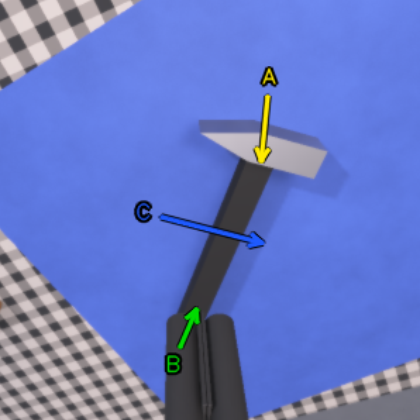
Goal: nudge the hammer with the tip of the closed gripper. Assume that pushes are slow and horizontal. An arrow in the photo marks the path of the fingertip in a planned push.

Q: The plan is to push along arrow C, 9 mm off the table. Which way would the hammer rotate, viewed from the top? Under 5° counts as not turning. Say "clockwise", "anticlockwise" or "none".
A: anticlockwise
